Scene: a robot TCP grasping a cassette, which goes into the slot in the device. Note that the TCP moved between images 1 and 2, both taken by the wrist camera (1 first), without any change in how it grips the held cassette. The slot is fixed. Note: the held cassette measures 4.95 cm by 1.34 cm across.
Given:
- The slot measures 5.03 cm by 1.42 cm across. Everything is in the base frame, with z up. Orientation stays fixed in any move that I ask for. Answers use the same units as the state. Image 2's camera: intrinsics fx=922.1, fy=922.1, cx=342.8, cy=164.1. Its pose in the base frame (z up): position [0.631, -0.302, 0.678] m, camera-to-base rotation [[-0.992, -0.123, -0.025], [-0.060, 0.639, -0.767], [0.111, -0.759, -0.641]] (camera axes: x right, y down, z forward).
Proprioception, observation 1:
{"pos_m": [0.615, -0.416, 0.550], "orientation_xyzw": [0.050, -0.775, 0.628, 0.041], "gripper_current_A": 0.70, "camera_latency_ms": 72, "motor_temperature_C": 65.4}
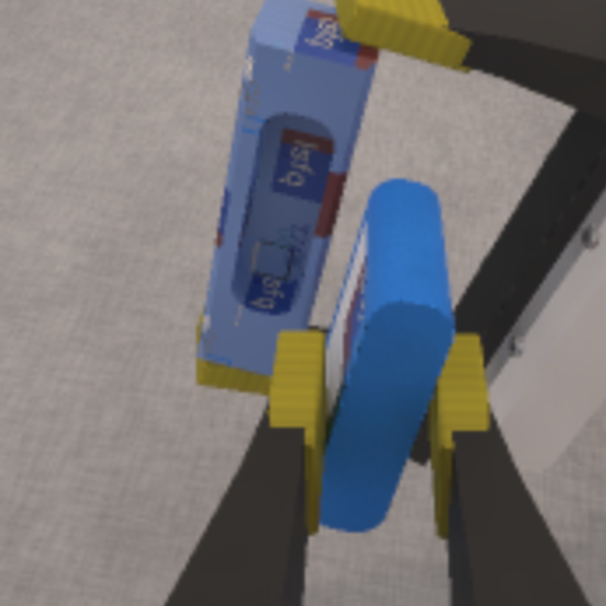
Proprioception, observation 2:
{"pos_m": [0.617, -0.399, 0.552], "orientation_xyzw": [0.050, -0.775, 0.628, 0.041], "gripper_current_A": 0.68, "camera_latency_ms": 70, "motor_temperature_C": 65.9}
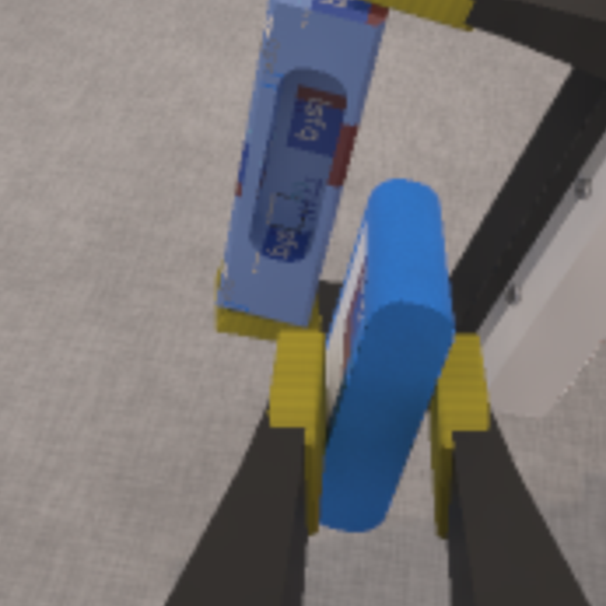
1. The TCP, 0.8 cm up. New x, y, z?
[0.617, -0.399, 0.560]

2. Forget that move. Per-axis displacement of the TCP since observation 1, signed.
[0.002, 0.017, 0.002]

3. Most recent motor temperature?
65.9 C

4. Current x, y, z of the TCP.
[0.617, -0.399, 0.552]
